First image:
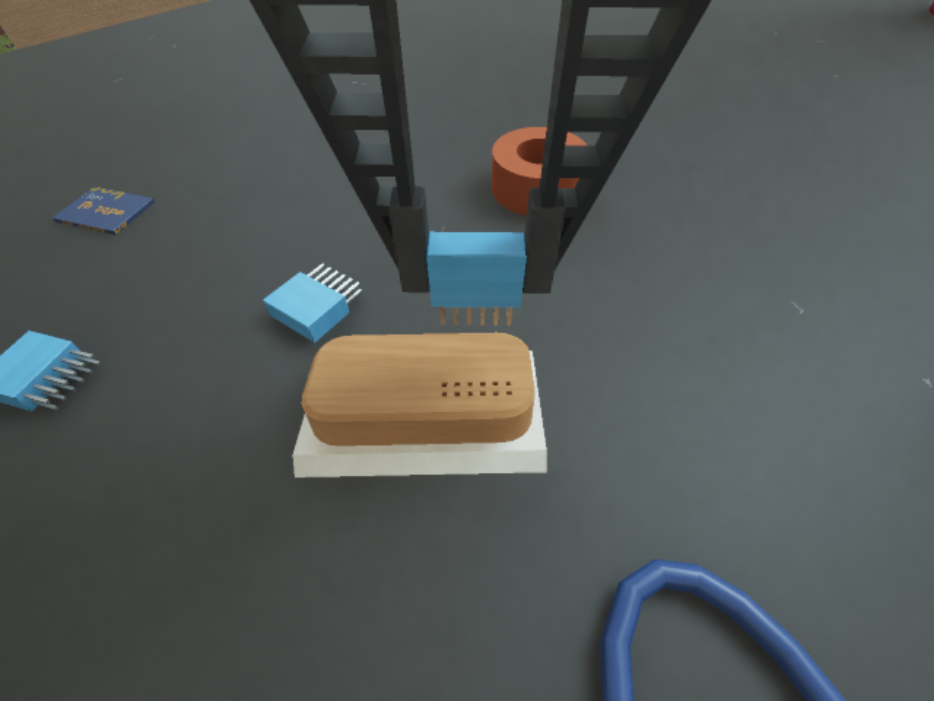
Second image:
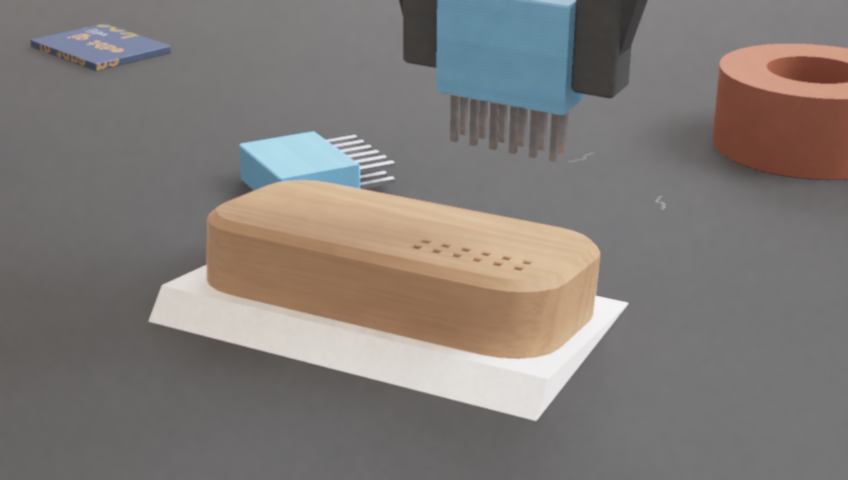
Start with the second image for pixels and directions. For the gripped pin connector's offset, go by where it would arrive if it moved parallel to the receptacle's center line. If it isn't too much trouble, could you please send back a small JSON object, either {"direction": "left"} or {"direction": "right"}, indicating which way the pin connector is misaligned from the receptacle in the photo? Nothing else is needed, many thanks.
{"direction": "right"}
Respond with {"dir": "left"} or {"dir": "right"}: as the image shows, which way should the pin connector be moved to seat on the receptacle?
{"dir": "left"}
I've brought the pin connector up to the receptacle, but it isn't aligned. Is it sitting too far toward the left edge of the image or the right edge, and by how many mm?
The right edge, 5 mm
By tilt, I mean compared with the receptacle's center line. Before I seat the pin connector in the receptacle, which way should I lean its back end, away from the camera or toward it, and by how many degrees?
Away from the camera, by 8.4 degrees.
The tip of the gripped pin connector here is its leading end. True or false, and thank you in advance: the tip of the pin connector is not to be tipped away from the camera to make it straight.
True
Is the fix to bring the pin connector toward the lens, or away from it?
Toward the lens, 11 mm.
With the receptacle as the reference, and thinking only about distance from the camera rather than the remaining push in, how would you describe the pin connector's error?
Further from the camera than the target
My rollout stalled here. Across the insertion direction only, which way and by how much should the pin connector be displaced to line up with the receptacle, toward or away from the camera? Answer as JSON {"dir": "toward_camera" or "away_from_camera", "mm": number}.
{"dir": "toward_camera", "mm": 11}
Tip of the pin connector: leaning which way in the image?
Right
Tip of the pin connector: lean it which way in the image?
Left
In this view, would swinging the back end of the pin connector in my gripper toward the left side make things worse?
Yes
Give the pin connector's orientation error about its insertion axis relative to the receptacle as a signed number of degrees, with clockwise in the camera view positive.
1.5°
